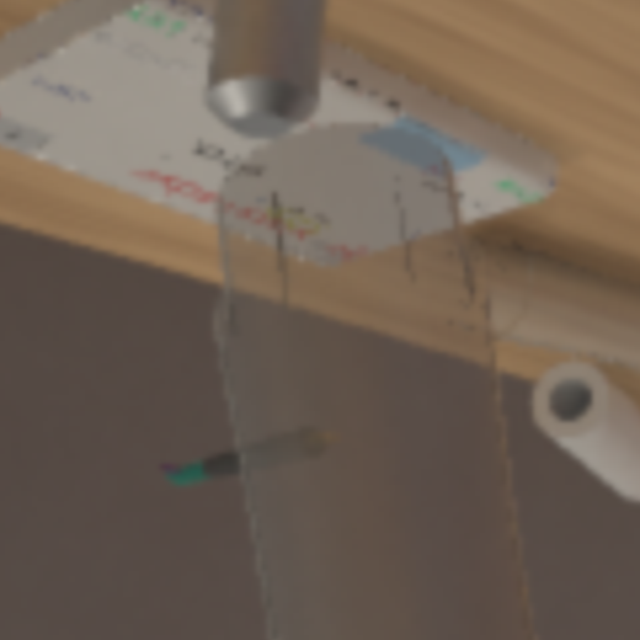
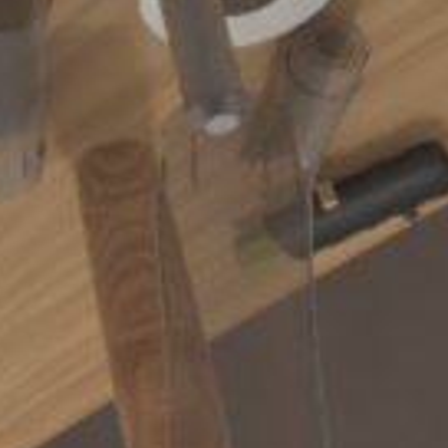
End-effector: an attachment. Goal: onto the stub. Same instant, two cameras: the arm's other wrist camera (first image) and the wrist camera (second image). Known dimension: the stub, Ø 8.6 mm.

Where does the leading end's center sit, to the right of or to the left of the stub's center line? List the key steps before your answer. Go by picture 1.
Leading end at [335, 192], stub at [259, 126]
Gap along the axis ≈ 5.9 mm
Pushed straight on, it lands at [340, 121]
Its miss has a component of 80.1 px to the right
Scale that way ≈ 13.33 px/mm
Offset = 80.1 / 13.33 = 6.0 mm
So: right

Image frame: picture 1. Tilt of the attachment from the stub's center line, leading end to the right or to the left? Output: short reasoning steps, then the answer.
Leading end at [335, 192]
30 mm back along its center line: [388, 552]
If it were straight, that would be at [311, 584]
The difference has a component of 72.2 px to the right
At about 14.5 px/mm, that's 72.2 / 14.5 = 5.0 mm
Its back end leans asin(5.0 / 30) = 10° that way, so its leading end points to the left
So: left

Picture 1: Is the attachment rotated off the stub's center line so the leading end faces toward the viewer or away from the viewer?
away

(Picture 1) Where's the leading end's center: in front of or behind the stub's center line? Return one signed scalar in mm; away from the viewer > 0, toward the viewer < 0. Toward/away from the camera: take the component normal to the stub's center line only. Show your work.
Picture 1: leading end at [335, 192], stub at [259, 126]
Picture 2: leading end at [228, 136], stub at [221, 124]
Let g be the gap along the axis, d the offset away from picture 1's camera, and s the offset to the right in picture 1
s ≈ 6.0 mm
In picture 1 it looks 4.6 mm out along the axis: 0.9 g + 0.43 d - 0.01 s = 4.6
In picture 2 it looks 0.5 mm across the axis (right is positive): 0.95 d + 0.33 s = 0.5
Solving: g = 5.9 mm, d = -1.6 mm
So: -1.6

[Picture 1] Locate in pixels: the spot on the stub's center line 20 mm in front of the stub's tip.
[239, 373]

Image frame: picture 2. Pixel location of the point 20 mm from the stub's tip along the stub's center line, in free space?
[254, 252]

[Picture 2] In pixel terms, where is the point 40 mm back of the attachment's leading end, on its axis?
[244, 401]

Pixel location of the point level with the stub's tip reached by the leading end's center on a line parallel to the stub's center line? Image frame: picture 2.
[219, 100]
